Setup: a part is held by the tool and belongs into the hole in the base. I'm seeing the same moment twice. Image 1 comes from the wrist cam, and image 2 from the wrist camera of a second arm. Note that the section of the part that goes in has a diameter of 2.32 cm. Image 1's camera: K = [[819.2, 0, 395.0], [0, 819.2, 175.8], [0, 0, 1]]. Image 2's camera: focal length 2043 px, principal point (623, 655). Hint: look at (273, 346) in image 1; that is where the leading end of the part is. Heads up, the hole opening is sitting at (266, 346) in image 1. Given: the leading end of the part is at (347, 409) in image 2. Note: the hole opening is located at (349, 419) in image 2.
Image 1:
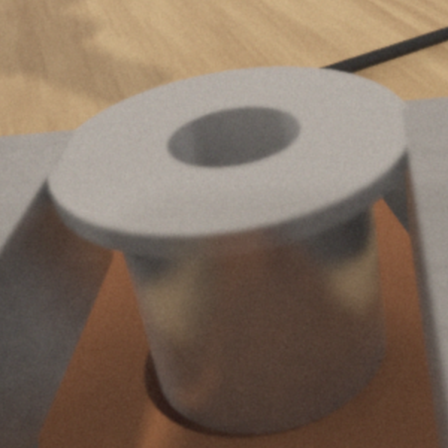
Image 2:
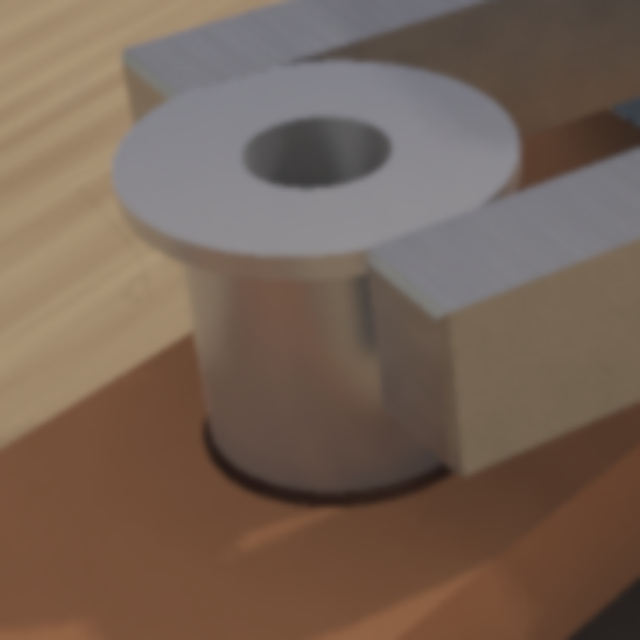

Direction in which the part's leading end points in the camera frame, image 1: [0.07, 0.87, 0.50]
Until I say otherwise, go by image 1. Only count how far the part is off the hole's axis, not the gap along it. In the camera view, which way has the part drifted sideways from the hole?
To the right
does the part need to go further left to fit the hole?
yes
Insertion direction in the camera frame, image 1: [0.07, 0.87, 0.48]
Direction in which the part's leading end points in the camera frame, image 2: [0.01, 0.75, 0.67]
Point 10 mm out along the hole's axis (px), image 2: (335, 319)
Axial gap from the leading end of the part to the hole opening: 0 mm
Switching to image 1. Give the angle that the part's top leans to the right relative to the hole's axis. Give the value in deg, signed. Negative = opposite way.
0
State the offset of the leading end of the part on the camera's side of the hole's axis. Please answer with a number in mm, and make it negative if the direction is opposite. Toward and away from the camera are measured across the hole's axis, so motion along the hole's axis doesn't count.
1
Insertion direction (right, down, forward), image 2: [0.02, 0.74, 0.67]
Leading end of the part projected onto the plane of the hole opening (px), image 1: (274, 348)
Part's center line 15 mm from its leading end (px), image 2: (329, 255)
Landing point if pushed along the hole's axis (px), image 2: (347, 412)
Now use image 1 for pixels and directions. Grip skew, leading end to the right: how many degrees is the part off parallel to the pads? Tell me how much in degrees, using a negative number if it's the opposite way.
0
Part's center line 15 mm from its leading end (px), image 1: (250, 223)
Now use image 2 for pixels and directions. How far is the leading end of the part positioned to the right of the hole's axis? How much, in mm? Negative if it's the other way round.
0
